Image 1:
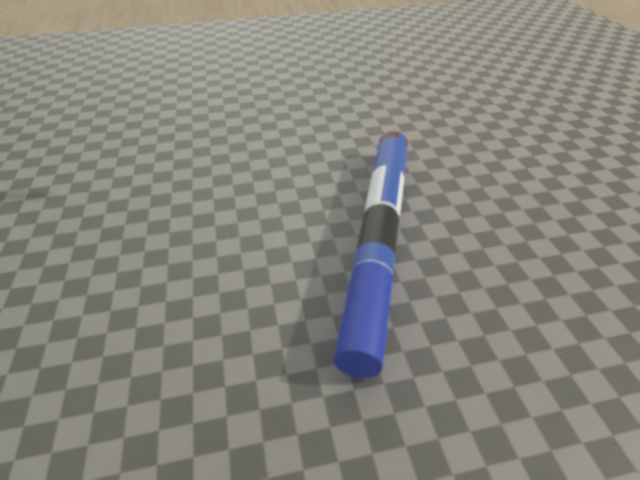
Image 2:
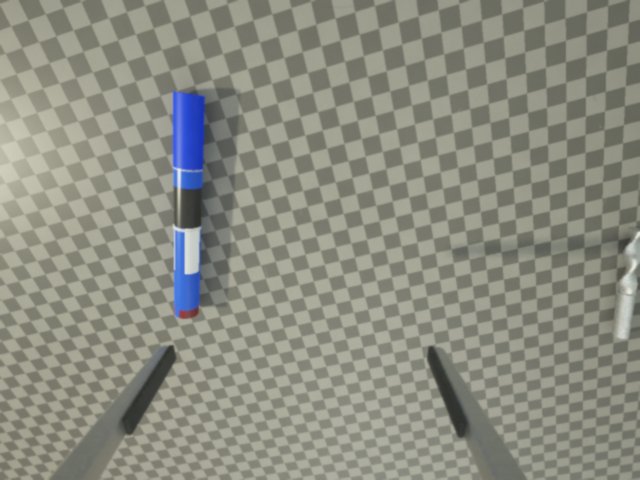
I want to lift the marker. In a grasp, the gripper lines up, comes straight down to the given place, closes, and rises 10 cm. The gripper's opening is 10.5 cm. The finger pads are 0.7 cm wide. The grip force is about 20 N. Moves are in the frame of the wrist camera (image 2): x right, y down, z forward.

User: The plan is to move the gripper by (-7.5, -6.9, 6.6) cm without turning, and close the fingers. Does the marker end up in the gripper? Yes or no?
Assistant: Yes

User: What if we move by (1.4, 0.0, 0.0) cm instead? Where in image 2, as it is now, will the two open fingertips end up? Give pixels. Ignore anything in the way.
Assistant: (209, 351) and (461, 352)

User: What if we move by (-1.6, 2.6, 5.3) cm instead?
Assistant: (187, 365) and (370, 366)

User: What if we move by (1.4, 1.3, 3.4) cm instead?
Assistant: (231, 354) and (434, 355)

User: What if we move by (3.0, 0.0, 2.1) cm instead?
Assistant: (257, 337) and (477, 338)
